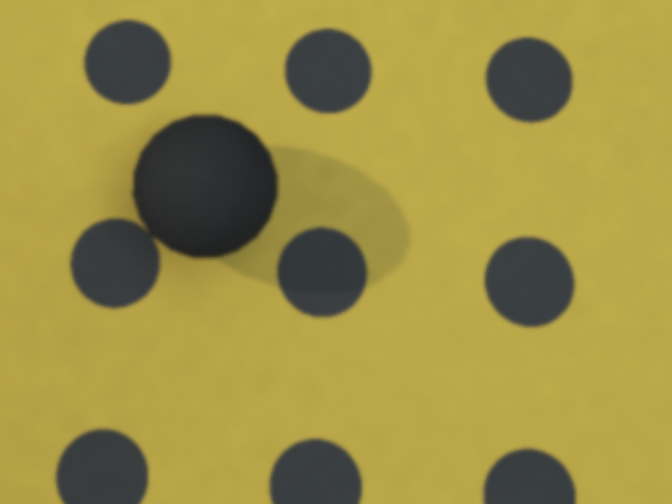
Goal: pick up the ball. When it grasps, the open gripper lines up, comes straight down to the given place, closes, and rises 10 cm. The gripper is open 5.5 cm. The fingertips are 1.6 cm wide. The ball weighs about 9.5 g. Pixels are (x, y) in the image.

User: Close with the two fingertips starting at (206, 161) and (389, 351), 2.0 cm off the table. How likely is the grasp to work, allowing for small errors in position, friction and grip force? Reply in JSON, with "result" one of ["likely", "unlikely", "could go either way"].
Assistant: {"result": "unlikely"}
